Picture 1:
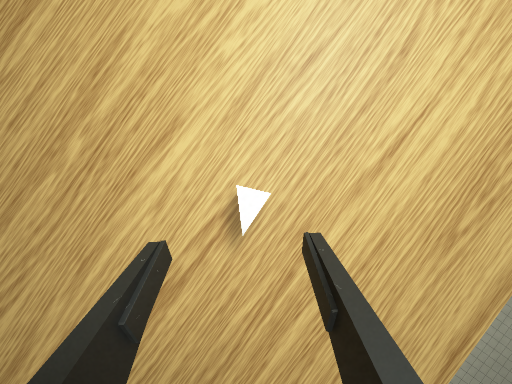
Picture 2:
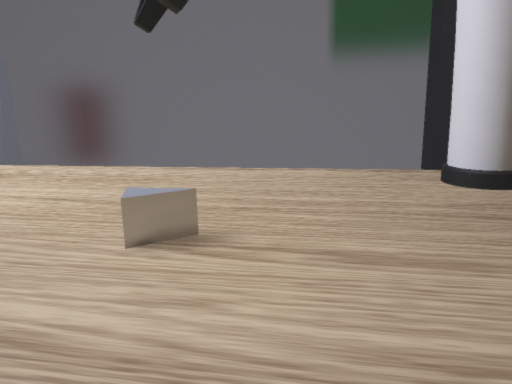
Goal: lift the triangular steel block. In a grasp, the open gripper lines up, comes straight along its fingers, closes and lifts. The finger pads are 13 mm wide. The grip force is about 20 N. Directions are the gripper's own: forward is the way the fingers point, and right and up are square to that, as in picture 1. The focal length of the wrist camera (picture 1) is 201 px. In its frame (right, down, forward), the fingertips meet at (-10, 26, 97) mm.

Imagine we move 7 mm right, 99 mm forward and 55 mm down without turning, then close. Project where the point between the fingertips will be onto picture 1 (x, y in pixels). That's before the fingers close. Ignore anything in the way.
(252, 214)

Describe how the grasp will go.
It slips out of the fingers as they lift.

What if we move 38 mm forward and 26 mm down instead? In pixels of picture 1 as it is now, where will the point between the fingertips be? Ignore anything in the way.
(242, 232)

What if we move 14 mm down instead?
(238, 264)
